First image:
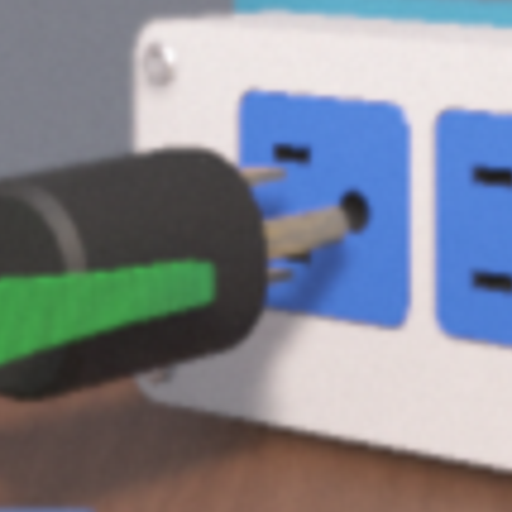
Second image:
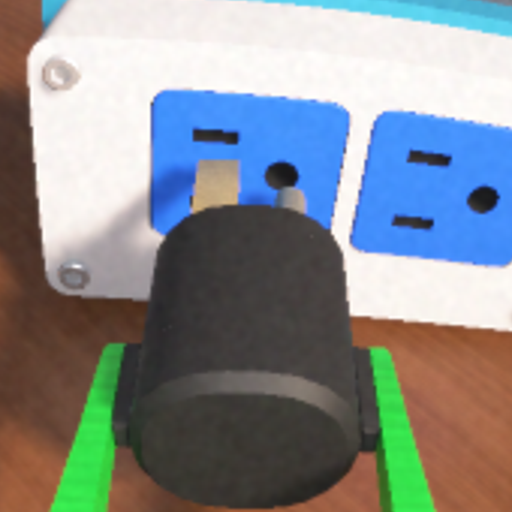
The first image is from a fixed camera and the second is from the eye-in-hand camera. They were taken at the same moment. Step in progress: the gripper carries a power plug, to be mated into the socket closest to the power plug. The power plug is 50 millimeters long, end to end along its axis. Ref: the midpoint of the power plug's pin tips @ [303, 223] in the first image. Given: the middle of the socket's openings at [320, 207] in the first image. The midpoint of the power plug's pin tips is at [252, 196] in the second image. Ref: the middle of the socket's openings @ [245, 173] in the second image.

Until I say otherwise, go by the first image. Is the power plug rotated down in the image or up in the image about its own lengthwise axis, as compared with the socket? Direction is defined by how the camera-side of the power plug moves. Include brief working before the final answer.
Across its tip, its midline runs from [298, 167] to [307, 280]
Matched to the socket, that would run from [301, 167] to [304, 279]
So it's rolled about 4° up in the image
Final answer: up

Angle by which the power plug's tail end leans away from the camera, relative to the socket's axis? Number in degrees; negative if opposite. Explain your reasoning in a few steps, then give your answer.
If it were straight, the power plug would be seen about 44° from end-on
It's seen about 45° from end-on
Its tail end leans 45 - 44 = 1° away from the camera, so its tip points towards the camera
Final answer: 1

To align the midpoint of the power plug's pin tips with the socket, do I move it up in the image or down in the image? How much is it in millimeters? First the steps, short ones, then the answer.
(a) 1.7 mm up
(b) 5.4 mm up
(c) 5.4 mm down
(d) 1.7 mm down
Tip at [303, 223], socket at [320, 207]
Gap along the axis ≈ 4.6 mm
Pushed straight in, it lands at [327, 219]
Its miss has a component of 13.3 px down in the image
Scale that way ≈ 7.95 px/mm
Offset = 13.3 / 7.95 = 1.7 mm
Final answer: a

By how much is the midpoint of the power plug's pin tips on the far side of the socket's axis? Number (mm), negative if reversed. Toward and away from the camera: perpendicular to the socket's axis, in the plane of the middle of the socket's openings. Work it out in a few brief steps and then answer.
The first image: tip at [303, 223], socket at [320, 207]
The second image: tip at [252, 196], socket at [245, 173]
Let g be the gap along the axis, d the offset away from the first image's camera, and s the offset downward in the first image
s ≈ 1.7 mm
In the first image it looks 2.4 mm out along the axis: 0.69 g + 0.73 d = 2.4
In the second image it looks 1.2 mm across the axis (right is positive): -0.99 d + 0.14 s = 1.2
Solving: g = 4.5 mm, d = -1.0 mm
Final answer: -1.0

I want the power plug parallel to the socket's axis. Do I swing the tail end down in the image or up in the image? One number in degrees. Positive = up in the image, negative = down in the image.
3

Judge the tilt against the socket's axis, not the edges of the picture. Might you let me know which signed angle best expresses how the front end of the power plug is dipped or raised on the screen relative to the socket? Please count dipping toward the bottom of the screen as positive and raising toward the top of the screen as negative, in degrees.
-3°
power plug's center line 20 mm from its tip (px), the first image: [190, 249]
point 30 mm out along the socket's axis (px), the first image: [152, 233]
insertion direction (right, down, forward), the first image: [0.64, 0.07, 0.76]
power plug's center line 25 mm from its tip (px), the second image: [249, 303]
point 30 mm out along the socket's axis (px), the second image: [242, 290]
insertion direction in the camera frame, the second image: [0.02, -0.75, 0.67]
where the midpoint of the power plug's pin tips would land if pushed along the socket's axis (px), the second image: [252, 181]

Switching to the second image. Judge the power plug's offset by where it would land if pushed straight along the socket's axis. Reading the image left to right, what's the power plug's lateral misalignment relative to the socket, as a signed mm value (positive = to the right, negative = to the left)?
+1.2 mm

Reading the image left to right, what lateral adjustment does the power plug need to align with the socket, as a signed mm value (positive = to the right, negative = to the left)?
-1.2 mm
